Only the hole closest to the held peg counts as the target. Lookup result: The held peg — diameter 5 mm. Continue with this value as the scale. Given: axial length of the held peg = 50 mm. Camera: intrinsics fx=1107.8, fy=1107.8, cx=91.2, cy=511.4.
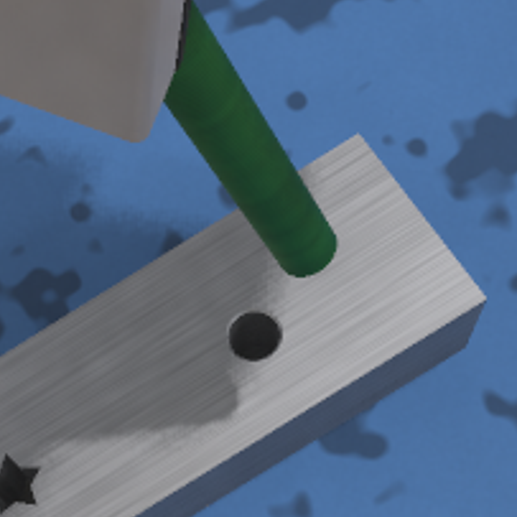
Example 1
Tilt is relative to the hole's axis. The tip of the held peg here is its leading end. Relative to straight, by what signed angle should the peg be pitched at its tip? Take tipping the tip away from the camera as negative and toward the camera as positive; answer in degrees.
-8°
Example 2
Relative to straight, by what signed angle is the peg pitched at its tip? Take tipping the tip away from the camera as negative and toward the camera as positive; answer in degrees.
+8°
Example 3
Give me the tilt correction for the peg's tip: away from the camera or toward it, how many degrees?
Away from the camera, 8°
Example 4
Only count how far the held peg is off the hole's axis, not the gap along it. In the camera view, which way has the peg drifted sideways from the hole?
To the right
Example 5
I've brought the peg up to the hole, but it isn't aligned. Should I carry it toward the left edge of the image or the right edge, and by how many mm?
The left edge, 5 mm
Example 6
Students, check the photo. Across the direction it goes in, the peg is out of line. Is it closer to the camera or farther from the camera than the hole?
Closer
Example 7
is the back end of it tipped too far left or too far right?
left
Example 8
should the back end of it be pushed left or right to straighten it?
right
